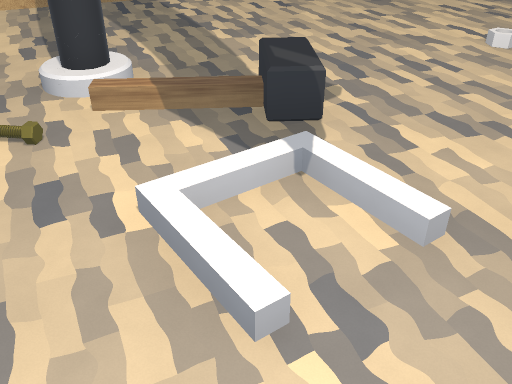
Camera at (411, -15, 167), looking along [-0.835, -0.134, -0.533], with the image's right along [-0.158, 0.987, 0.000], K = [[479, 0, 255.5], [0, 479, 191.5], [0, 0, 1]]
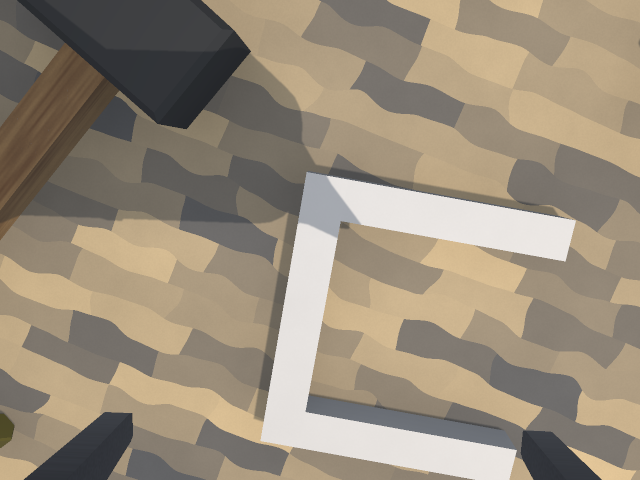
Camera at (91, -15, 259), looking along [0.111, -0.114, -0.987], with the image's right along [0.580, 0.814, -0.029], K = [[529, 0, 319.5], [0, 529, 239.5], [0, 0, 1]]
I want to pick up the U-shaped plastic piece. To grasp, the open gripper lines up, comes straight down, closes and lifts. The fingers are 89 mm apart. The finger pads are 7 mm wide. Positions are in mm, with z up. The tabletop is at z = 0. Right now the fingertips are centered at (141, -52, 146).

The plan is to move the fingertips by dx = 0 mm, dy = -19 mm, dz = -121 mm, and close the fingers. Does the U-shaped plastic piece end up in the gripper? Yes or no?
No

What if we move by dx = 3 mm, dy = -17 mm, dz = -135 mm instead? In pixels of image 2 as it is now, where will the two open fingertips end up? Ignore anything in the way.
(213, 308) and (396, 315)

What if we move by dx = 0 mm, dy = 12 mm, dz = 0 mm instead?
(172, 397) and (566, 414)

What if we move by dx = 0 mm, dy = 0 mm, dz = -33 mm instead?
(175, 368) and (482, 381)

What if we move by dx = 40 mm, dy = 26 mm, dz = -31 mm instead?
(327, 427) and (636, 441)

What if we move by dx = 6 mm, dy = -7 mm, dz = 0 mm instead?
(124, 458) and (508, 476)
